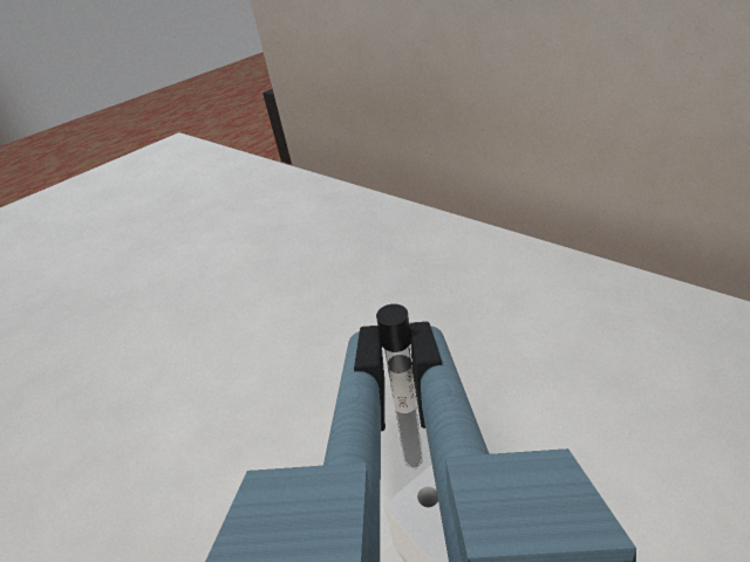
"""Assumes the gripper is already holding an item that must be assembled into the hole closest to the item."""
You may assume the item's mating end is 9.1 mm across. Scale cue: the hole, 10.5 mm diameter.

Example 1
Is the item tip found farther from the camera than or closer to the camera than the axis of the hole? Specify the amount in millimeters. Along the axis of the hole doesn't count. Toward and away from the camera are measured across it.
3.0 mm farther
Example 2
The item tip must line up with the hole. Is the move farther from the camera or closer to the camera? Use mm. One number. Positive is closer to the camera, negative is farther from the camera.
3.0
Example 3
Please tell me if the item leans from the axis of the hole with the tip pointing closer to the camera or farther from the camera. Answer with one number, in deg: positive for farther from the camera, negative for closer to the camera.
0.0
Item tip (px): (414, 468)
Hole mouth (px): (428, 496)
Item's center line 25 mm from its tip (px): (409, 436)
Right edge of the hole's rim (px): (438, 495)
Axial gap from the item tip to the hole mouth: 21.6 mm
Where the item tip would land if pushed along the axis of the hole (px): (418, 492)
